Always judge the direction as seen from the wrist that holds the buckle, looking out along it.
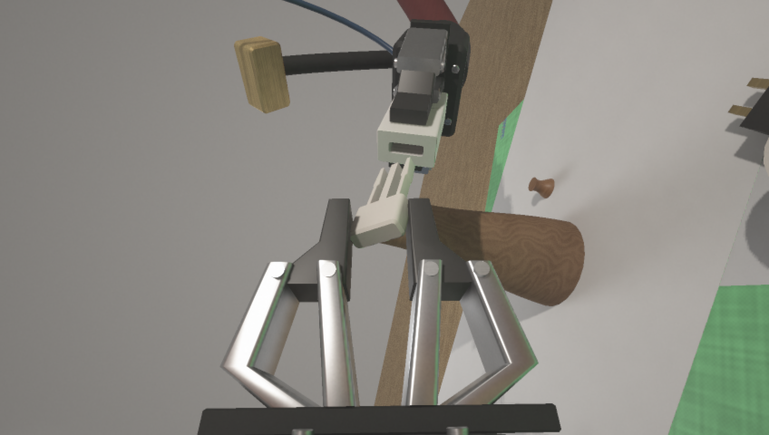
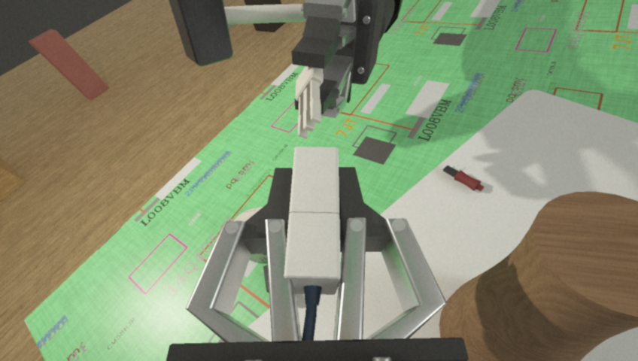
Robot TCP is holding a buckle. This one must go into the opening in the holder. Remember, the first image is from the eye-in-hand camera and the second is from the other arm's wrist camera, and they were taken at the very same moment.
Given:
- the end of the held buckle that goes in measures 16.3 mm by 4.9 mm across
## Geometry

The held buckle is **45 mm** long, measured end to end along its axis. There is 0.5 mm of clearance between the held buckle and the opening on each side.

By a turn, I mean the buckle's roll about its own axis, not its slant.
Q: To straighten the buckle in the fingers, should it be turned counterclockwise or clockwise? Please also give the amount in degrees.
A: clockwise, 30.5 deg
